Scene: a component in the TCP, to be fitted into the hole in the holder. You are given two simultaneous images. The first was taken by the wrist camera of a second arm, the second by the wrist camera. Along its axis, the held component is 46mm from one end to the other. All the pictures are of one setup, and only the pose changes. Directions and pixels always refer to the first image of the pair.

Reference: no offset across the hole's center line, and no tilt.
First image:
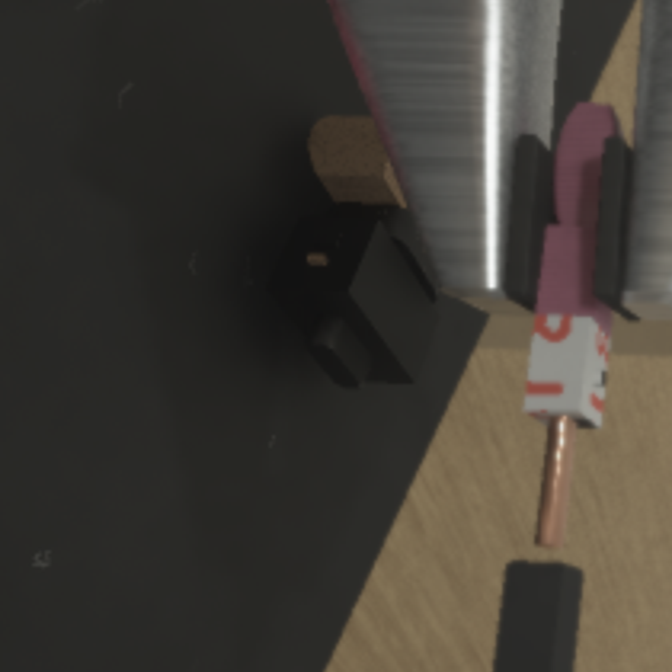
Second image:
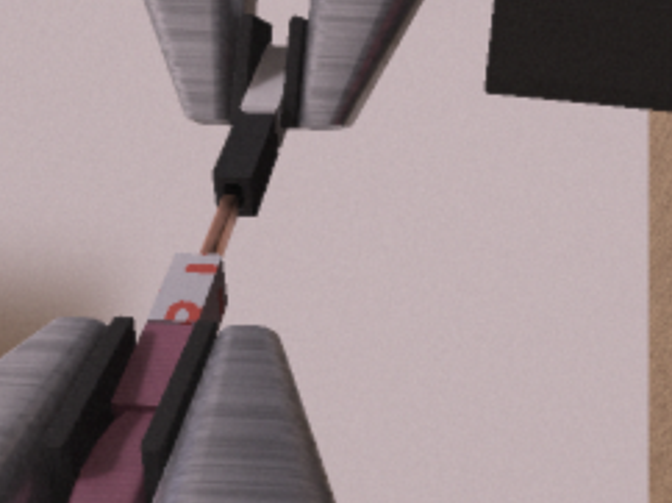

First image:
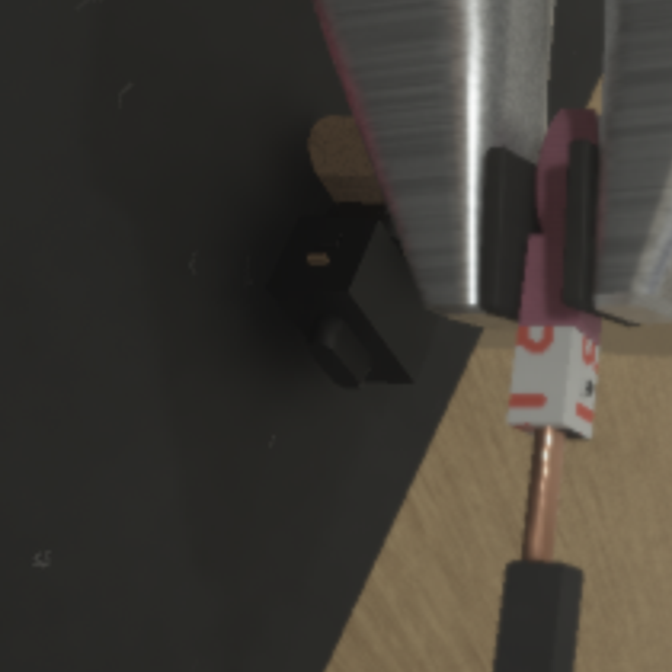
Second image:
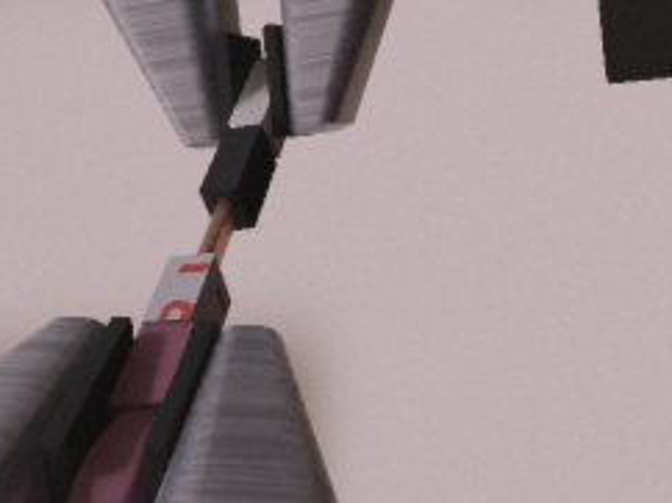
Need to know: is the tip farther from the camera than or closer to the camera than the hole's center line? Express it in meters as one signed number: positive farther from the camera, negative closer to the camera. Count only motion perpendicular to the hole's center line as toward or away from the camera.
-0.0006

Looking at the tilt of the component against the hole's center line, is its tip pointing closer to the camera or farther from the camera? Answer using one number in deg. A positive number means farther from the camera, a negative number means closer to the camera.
0

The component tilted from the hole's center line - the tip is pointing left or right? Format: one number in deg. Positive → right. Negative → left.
1
